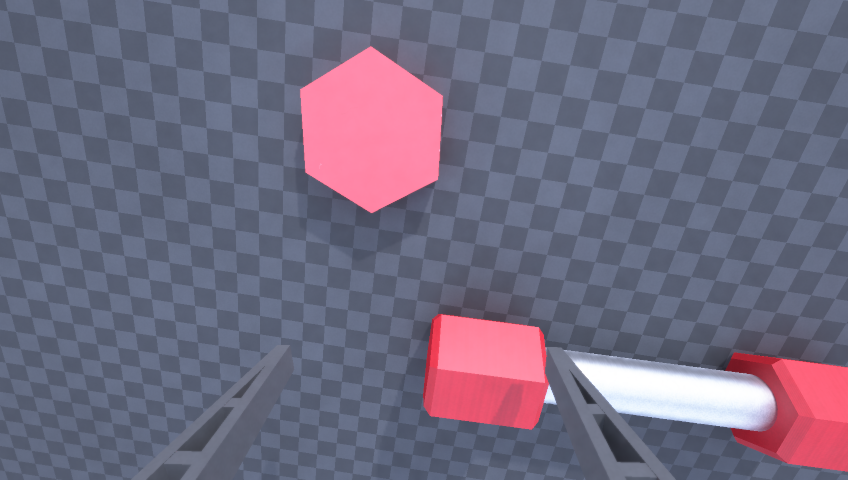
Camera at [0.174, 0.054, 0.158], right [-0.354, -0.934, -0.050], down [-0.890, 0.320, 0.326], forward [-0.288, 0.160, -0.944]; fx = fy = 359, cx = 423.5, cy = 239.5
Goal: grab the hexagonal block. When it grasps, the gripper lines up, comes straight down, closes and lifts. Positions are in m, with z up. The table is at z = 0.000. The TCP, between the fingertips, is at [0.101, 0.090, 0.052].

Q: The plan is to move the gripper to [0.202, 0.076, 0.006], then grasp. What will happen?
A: It slips out as the fingers close.

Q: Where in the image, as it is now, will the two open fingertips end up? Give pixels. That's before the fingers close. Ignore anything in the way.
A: [251, 69] and [481, 61]

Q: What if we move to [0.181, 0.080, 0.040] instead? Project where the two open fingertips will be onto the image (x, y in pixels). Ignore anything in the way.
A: [222, 127] and [502, 120]

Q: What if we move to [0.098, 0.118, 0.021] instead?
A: [268, 334] and [465, 336]

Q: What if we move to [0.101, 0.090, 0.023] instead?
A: [318, 314] and [527, 315]

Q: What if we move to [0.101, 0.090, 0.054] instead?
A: [290, 360] and [547, 363]
